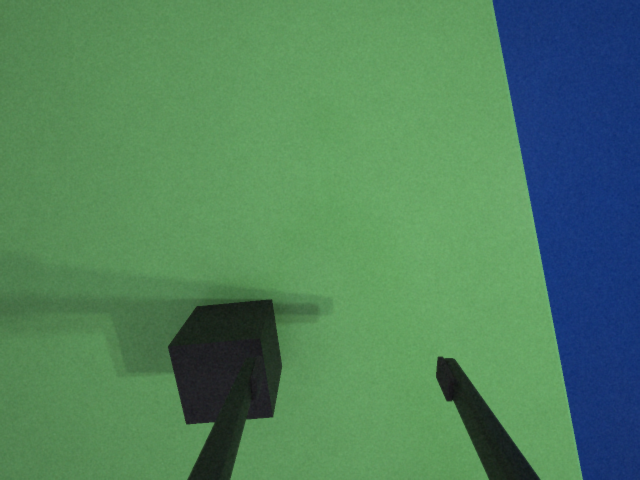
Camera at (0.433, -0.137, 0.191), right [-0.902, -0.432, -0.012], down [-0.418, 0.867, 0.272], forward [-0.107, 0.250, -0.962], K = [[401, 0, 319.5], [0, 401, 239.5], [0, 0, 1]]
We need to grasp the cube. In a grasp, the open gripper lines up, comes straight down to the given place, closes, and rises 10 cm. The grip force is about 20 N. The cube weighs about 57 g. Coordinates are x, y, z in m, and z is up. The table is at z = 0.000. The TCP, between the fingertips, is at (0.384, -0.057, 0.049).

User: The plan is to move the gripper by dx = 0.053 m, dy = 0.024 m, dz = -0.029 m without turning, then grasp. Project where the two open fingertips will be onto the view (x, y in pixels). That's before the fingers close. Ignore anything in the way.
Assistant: (150, 329) and (297, 329)

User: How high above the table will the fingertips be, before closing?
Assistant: 0.020 m

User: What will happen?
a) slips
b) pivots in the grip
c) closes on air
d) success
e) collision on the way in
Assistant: d

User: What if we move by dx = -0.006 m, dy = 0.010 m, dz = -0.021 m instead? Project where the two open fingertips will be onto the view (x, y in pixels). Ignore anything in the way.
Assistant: (272, 361) and (423, 362)

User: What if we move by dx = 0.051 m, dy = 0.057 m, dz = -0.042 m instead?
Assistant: (144, 367) and (276, 367)

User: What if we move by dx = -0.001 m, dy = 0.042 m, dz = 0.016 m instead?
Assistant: (216, 475) and (394, 477)

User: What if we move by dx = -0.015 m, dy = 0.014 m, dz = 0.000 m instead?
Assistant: (282, 406) and (450, 407)

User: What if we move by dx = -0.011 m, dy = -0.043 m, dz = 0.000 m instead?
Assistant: (333, 288) and (517, 288)

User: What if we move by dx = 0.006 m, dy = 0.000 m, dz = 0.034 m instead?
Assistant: (230, 420) and (449, 421)

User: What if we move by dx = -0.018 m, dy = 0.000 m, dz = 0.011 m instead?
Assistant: (302, 400) and (485, 401)

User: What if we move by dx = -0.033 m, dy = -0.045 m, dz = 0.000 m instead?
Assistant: (388, 307) and (570, 308)
